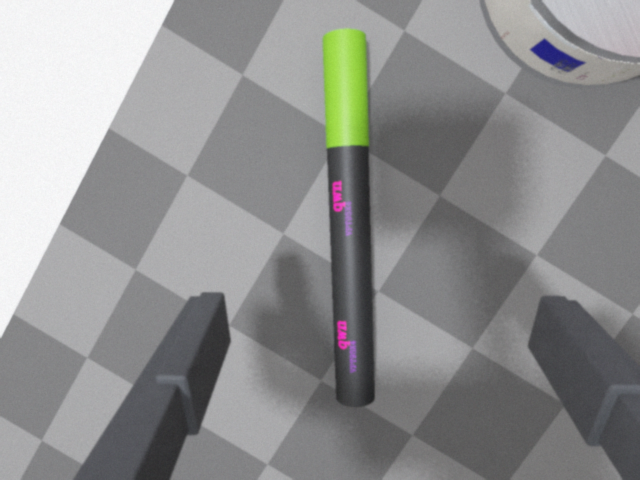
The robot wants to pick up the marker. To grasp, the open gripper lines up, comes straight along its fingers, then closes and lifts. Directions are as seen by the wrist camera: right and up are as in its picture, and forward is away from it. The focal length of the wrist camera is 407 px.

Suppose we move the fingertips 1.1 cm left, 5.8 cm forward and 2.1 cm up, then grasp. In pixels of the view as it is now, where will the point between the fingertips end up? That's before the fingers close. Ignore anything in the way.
(327, 237)

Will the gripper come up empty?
No
